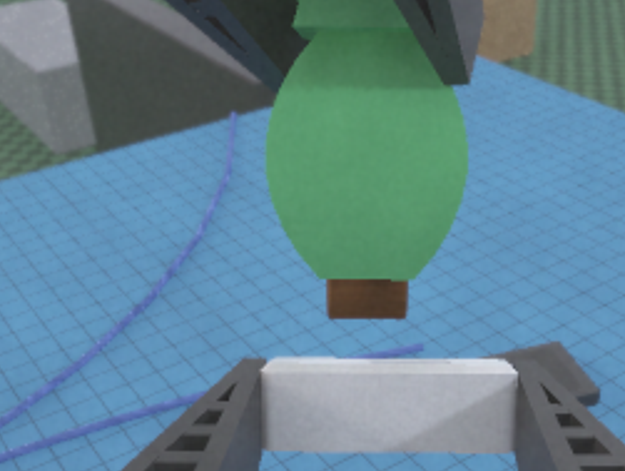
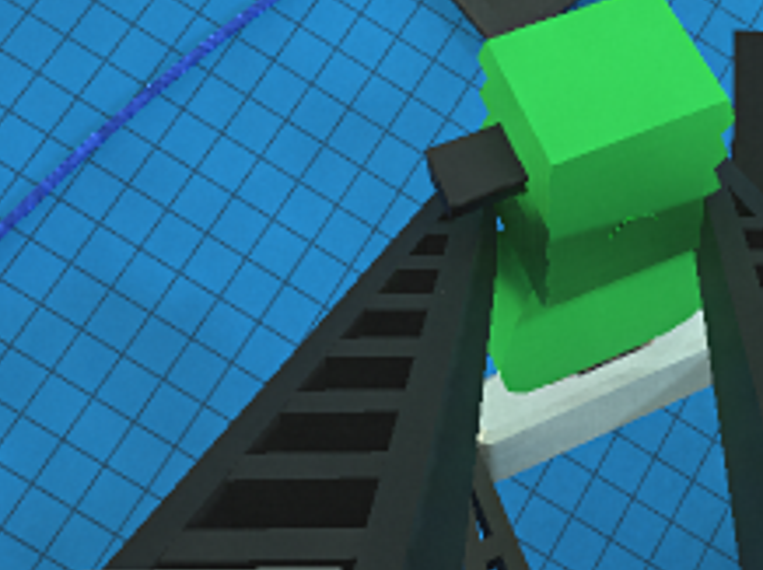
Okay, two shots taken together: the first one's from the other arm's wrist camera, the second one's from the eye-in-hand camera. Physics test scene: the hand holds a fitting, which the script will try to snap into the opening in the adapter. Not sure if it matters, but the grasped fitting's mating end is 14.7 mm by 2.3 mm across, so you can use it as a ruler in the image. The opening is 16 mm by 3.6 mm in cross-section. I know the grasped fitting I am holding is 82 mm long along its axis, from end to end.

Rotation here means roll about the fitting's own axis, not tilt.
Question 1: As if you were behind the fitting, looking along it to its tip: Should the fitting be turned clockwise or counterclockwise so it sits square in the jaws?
Clockwise
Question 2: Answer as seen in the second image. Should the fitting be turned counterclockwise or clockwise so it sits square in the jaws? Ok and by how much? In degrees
Clockwise, 25°
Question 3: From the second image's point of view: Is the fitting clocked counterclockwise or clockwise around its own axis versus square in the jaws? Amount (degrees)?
Counterclockwise, 25°
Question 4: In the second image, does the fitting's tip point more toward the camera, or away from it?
Away
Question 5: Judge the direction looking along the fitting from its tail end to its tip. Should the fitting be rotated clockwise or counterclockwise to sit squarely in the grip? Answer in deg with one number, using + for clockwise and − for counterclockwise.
25
